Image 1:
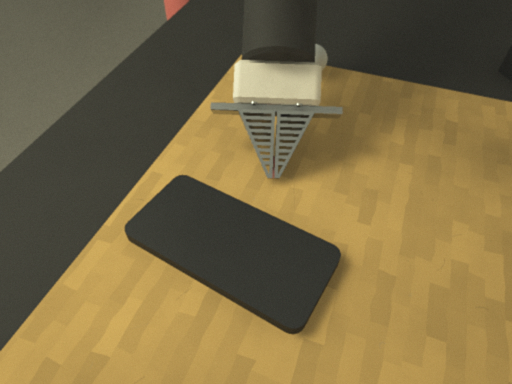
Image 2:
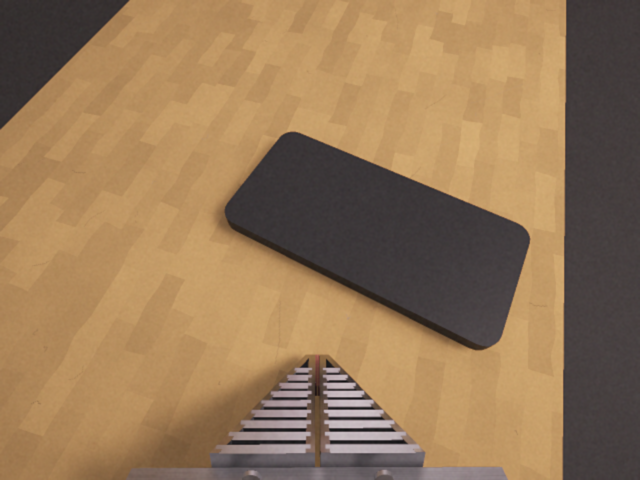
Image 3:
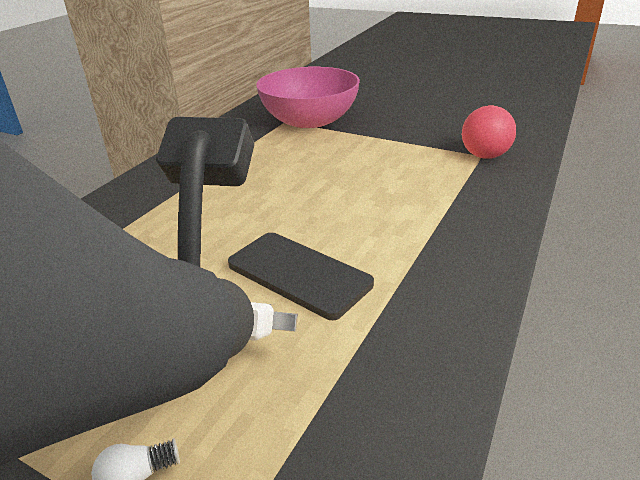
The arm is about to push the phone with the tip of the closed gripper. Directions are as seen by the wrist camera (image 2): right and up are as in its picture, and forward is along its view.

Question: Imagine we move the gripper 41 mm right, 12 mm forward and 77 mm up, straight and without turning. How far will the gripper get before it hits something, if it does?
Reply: All the way

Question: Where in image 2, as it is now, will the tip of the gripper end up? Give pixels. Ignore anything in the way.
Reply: (411, 173)

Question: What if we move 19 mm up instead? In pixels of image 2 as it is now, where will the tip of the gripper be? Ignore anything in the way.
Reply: (317, 312)

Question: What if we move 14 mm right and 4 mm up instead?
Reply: (352, 349)
